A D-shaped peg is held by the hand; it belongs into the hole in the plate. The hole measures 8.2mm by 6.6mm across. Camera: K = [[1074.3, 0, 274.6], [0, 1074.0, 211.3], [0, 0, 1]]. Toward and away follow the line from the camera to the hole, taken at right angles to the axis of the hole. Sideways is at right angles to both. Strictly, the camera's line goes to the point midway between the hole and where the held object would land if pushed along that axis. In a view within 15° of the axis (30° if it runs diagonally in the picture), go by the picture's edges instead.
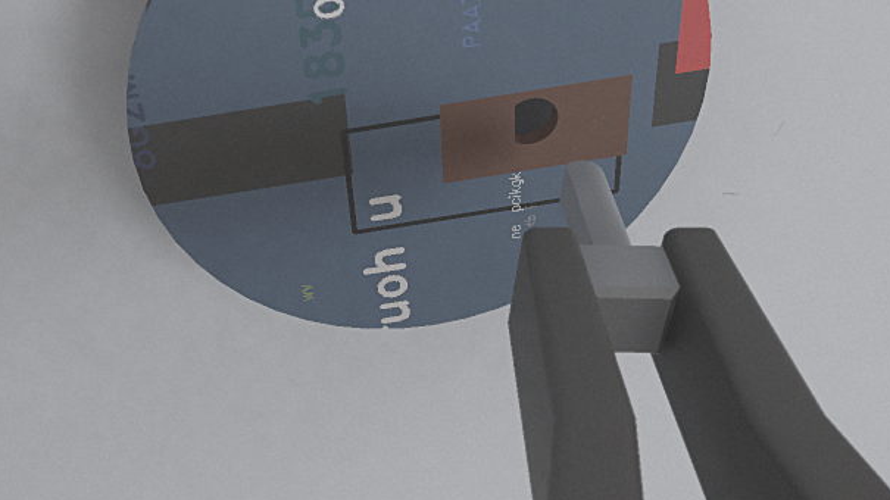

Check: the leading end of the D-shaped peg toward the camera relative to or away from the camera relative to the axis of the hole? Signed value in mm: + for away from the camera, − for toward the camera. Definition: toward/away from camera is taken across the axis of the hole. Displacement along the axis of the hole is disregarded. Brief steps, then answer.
Tip at [577, 181], hole at [531, 121]
Gap along the axis ≈ 12.8 mm
Pushed straight in, it lands at [552, 133]
Its miss has a component of 20.5 px away from the camera
Scale that way ≈ 5.24 px/mm
Offset = 20.5 / 5.24 = 3.9 mm
=> 3.9
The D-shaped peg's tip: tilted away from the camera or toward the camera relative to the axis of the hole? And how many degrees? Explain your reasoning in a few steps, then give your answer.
Tip at [577, 181]
30 mm back along its center line: [626, 320]
If it were straight, that would be at [653, 323]
The difference has a component of 12.5 px toward the camera
At about 5.67 px/mm, that's 12.5 / 5.67 = 2.2 mm
Its back end leans asin(2.2 / 30) = 4° that way, so its tip points away from the camera
=> away, 4°
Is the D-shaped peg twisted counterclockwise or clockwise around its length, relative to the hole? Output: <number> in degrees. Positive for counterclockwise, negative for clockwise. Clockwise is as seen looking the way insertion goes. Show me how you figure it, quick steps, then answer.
Across its tip, its midline runs from [556, 181] to [598, 182]
Matched to the hole, that would run from [556, 183] to [598, 179]
So it's rolled about 7° clockwise
=> -7
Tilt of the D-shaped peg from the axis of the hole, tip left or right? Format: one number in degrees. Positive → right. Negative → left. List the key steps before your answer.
Tip at [577, 181]
30 mm back along its center line: [626, 320]
If it were straight, that would be at [653, 323]
The difference has a component of 23.1 px left
At about 8.52 px/mm, that's 23.1 / 8.52 = 2.7 mm
Its back end leans asin(2.7 / 30) = 5° that way, so its tip points right
=> 5
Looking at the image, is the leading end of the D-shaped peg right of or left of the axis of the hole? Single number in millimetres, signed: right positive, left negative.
1.9
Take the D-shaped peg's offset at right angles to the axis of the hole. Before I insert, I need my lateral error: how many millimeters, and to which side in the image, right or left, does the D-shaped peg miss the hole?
1.9 mm, right
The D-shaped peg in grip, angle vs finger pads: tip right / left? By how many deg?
right, 1°
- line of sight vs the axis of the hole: 37°
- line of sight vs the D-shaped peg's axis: 36°
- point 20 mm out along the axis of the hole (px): [571, 198]
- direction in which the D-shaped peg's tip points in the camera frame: [0.03, -0.58, 0.81]
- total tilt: 7°
